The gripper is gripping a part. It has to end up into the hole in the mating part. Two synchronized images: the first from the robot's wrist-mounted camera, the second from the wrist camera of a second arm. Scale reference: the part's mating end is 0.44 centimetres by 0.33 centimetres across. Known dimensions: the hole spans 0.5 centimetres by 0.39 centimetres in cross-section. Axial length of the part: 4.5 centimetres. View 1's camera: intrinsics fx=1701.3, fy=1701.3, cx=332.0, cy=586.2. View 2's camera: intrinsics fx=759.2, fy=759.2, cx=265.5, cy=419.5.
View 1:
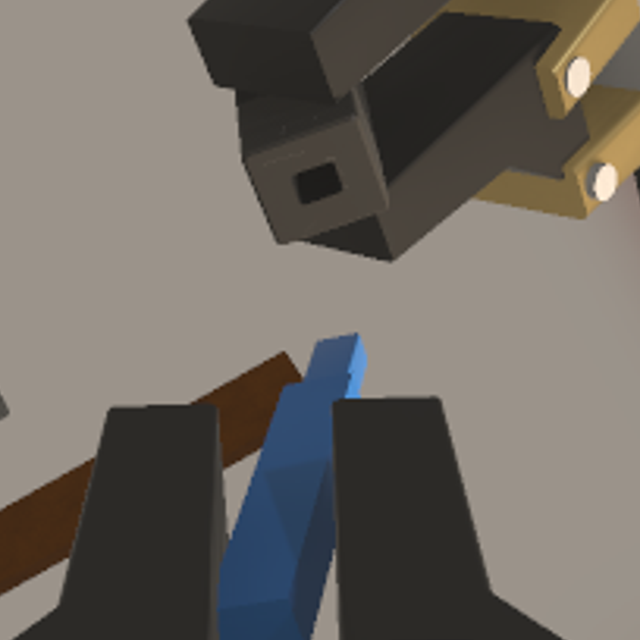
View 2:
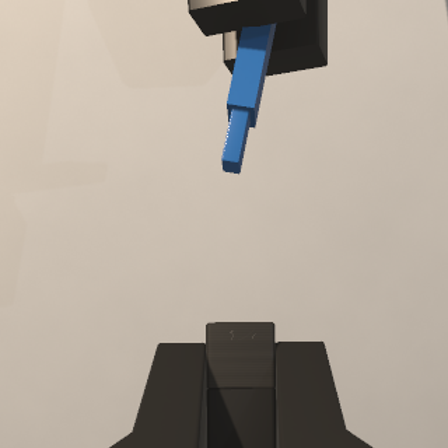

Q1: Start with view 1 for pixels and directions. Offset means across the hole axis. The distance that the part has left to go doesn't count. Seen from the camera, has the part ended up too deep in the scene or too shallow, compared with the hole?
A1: Too deep

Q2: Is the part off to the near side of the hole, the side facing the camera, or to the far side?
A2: far
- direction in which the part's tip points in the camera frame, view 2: [-0.18, 0.97, -0.17]
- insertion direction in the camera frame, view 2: [0.01, 1.00, 0.01]
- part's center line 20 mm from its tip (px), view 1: (309, 458)
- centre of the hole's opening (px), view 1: (316, 183)

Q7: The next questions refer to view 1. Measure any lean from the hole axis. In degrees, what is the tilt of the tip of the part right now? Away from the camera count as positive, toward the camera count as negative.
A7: +9.1°

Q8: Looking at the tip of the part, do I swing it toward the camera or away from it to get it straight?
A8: Toward
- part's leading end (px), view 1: (342, 351)
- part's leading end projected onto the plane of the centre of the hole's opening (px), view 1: (317, 197)

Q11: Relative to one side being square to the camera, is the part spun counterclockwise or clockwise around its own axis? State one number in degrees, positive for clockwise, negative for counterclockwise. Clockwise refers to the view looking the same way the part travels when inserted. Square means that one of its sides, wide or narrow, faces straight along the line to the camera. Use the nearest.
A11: -31.6
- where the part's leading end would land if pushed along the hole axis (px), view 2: (232, 326)

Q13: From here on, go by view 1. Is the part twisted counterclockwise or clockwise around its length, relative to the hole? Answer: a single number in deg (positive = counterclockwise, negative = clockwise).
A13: -2.0
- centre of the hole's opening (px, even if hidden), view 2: (241, 326)

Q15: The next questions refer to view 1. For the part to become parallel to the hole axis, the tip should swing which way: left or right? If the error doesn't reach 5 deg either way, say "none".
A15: left

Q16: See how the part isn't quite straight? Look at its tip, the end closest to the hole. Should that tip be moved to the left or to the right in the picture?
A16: Left
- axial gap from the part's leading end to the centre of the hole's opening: 29.0 mm
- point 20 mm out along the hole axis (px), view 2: (239, 215)
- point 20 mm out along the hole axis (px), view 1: (333, 285)
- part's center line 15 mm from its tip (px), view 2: (245, 93)
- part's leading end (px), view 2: (230, 167)
